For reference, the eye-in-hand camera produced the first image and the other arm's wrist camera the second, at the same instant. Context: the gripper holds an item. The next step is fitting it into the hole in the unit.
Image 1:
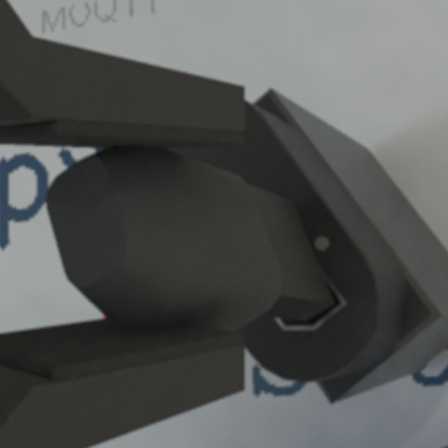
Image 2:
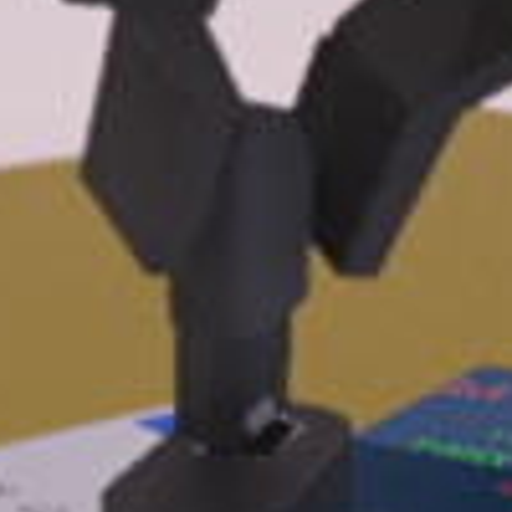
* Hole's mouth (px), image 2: (253,437)
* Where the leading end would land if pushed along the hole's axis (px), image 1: (295,265)
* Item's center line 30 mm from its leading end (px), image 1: (147,234)
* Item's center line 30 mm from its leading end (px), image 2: (241,193)
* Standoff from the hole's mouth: 2 mm
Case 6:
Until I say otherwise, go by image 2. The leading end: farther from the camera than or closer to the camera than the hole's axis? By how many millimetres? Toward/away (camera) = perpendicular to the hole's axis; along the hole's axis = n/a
Farther, 1 mm
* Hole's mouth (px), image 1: (285,274)
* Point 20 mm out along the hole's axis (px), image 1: (221,269)
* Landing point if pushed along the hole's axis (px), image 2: (237,435)
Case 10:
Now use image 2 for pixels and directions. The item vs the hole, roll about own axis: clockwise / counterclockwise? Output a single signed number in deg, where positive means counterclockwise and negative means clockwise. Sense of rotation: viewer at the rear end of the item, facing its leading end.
-10
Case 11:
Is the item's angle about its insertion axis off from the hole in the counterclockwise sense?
No.
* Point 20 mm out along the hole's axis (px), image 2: (252,282)
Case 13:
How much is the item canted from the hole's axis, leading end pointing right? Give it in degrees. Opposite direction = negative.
-1
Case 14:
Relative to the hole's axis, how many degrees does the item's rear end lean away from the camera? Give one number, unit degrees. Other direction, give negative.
-10
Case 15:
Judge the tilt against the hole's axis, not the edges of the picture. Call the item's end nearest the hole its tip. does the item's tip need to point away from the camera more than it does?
no
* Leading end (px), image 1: (289,265)
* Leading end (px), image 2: (237,418)
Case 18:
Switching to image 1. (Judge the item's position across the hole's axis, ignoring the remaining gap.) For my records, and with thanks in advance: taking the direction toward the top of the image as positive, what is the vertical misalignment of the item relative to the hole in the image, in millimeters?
+1 mm
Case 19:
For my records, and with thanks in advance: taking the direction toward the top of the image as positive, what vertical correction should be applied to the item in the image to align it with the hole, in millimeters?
-1 mm
